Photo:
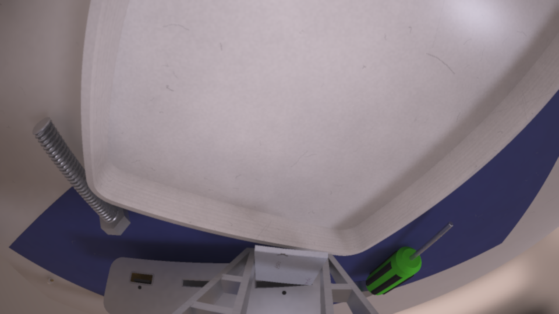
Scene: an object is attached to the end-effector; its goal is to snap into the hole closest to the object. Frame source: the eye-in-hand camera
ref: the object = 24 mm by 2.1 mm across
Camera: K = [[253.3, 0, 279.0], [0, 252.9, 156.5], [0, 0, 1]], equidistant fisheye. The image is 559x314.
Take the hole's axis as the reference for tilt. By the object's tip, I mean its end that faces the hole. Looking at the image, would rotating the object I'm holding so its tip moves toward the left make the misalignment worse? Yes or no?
Yes

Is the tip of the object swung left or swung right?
It's swung left.

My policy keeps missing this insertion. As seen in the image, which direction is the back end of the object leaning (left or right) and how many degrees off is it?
Right, 3.7 degrees

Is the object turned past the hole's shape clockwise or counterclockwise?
clockwise

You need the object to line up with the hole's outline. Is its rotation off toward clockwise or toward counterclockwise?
It's off toward clockwise.

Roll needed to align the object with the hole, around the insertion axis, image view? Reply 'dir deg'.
ccw 8.7

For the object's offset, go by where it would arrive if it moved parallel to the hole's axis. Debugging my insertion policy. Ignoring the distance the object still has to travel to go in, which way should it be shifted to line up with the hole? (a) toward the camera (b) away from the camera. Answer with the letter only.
b

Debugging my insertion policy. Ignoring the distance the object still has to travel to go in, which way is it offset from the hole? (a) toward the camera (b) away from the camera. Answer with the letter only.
a

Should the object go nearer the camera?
No

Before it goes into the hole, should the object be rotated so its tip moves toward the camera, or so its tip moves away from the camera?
It should be rotated so its tip moves away from the camera.

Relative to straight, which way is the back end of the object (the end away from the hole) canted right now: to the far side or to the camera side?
Far side

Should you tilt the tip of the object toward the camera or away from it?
away
